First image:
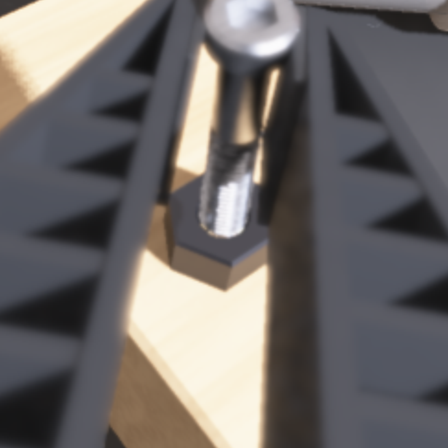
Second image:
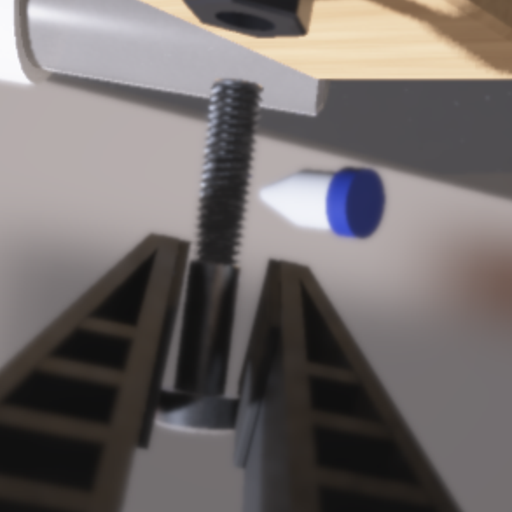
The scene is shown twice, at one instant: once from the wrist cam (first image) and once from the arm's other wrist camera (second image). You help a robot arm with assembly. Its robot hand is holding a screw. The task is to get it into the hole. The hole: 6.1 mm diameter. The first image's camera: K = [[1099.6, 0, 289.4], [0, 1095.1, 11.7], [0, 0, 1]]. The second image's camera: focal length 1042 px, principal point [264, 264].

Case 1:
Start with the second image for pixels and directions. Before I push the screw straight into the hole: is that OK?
Not yet. Tilt the screw's tail end 3 degrees to the left, pivoting on its leading end. Shift the screw 5.0 mm further from the camera. Then guide it straight in.
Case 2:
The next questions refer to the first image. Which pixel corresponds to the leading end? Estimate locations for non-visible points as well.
[223, 216]
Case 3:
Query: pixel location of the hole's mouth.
[223, 212]
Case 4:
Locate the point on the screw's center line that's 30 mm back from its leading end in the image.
[250, 28]
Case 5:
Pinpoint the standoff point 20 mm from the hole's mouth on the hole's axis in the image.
[250, 104]
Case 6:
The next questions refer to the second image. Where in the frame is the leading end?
[238, 84]
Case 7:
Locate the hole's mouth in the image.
[245, 21]
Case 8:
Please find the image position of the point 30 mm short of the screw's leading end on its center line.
[197, 407]
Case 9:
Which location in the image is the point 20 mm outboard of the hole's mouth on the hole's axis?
[208, 222]
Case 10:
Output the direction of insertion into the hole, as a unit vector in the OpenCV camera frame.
[0.18, -0.98, 0.03]
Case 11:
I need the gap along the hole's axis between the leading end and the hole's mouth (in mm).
7.2 mm
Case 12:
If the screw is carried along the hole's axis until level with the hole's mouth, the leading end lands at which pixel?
[252, 8]
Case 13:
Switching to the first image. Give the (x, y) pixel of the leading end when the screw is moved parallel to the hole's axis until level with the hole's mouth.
[214, 252]
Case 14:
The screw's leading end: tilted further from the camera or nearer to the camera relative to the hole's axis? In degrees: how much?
Further, 1 degree
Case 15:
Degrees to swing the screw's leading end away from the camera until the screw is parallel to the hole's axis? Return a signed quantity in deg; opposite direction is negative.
-1
